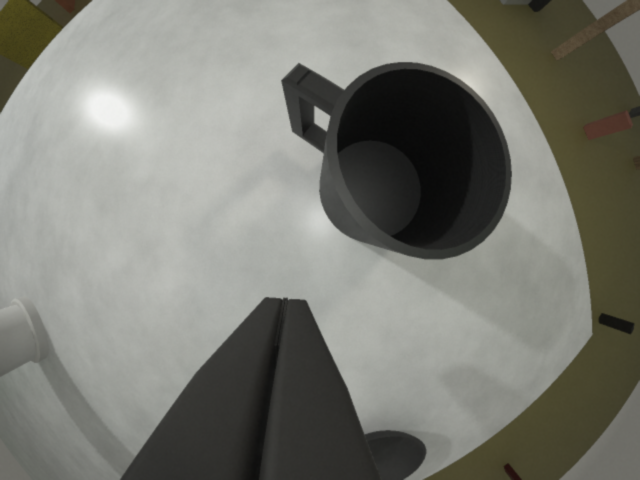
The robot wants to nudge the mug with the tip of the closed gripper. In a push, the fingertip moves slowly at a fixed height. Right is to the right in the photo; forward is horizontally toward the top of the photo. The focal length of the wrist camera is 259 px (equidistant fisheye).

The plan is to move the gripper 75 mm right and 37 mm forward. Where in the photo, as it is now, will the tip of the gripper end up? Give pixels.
(448, 225)

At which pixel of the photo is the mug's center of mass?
(381, 171)

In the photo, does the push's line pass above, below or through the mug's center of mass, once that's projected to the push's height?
Below it

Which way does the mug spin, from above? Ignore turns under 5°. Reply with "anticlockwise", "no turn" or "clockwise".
anticlockwise
